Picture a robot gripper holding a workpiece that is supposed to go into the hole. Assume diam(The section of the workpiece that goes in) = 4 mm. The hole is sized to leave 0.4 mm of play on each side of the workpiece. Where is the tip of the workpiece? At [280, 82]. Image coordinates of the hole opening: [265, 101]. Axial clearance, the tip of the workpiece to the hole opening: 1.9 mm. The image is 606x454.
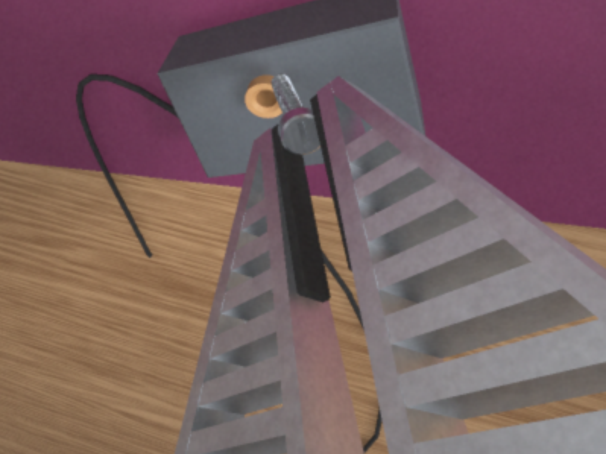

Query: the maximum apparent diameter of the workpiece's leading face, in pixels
19

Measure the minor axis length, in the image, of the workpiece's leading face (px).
17

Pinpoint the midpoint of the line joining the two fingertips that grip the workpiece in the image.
[303, 116]

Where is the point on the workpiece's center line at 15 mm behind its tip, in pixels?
[292, 110]

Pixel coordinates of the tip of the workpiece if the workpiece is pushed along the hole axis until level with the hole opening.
[281, 77]

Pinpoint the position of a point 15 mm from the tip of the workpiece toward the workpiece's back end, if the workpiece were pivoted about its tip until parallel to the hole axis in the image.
[270, 124]

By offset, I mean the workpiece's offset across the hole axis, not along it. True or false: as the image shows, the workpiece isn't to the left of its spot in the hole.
True

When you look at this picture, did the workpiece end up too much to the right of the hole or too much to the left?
right

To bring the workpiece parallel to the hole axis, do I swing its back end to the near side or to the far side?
far side

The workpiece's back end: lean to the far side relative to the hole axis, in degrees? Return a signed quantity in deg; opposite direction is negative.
-15

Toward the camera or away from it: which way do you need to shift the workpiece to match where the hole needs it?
Away

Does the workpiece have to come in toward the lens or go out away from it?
out

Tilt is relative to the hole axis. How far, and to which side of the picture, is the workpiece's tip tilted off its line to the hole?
13° to the left

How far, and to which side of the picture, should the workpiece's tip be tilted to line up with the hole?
13° to the right

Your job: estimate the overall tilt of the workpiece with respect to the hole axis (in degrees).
20
